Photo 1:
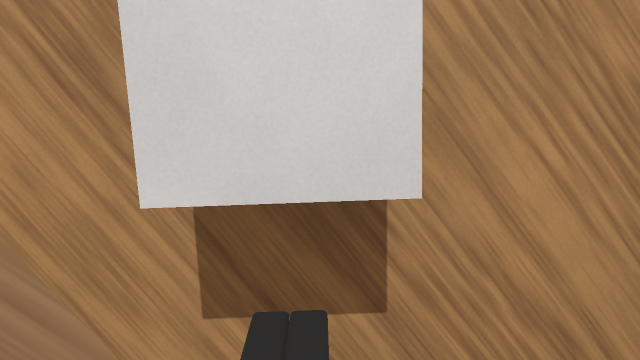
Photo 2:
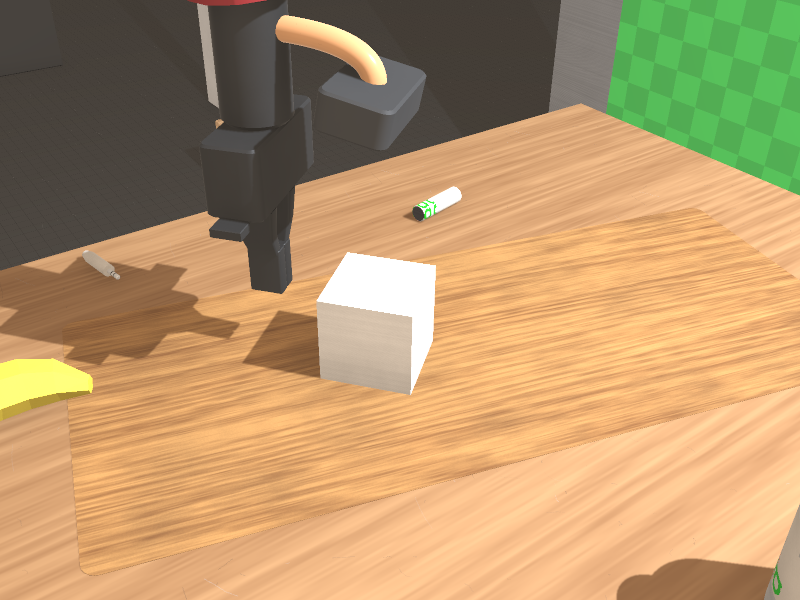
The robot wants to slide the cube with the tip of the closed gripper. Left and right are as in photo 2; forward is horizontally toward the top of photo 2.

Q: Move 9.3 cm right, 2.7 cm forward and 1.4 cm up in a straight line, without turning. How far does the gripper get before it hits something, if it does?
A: About 3.7 cm
